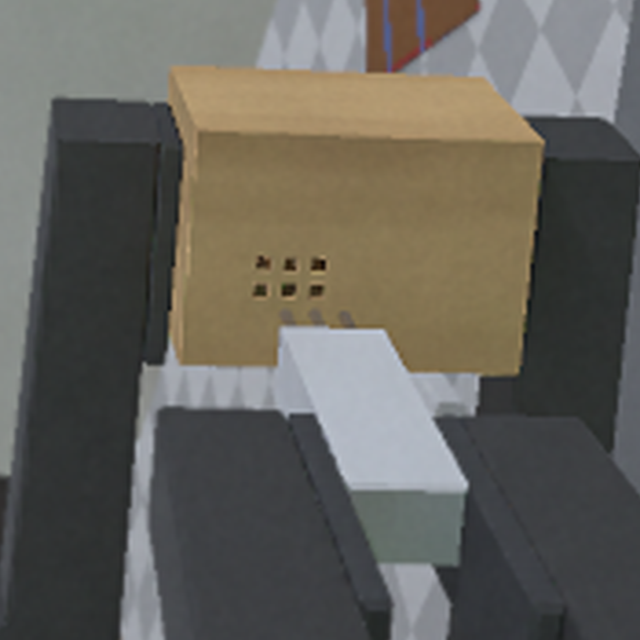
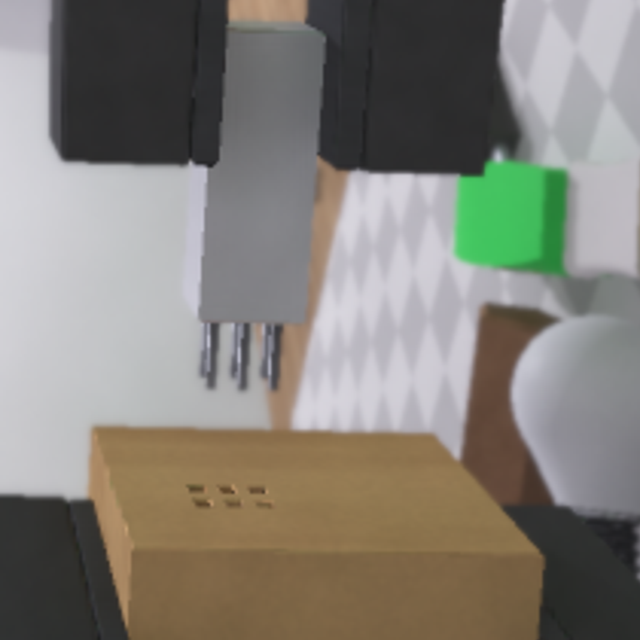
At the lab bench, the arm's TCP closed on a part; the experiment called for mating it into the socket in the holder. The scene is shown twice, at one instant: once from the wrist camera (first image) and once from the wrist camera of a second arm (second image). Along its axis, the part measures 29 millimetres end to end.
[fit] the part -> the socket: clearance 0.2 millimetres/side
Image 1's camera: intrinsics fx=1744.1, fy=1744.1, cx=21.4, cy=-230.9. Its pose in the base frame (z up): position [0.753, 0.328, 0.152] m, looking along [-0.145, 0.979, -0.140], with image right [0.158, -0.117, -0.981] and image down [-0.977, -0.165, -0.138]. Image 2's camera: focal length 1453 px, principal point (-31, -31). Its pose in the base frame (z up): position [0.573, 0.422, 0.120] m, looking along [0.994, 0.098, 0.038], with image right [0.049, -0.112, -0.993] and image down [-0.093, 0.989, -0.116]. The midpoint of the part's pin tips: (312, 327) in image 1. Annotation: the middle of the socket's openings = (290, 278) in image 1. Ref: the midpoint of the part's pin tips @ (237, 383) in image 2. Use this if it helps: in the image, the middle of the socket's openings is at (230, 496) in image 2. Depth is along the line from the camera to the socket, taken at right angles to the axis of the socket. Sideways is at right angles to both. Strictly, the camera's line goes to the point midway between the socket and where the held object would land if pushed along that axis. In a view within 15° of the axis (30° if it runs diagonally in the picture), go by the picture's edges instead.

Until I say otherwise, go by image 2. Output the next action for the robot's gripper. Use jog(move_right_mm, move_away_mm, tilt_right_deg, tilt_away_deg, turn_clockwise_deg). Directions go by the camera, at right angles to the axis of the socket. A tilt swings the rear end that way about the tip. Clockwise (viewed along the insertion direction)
jog(0.0, 0.0, 0, 0, 0)
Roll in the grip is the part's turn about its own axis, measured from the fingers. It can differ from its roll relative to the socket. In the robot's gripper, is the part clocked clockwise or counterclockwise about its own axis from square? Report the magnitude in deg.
0.0°
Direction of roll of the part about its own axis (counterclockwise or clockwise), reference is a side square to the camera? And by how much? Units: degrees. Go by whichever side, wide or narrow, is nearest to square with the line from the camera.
counterclockwise, 14.8°
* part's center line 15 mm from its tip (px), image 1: (354, 418)
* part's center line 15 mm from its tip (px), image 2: (249, 202)
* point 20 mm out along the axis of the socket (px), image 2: (246, 257)
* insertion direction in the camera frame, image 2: [-0.05, 0.99, 0.10]
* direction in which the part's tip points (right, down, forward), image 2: [-0.05, 0.99, 0.10]
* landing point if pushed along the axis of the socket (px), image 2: (230, 496)
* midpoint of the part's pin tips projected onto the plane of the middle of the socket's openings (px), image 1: (290, 278)
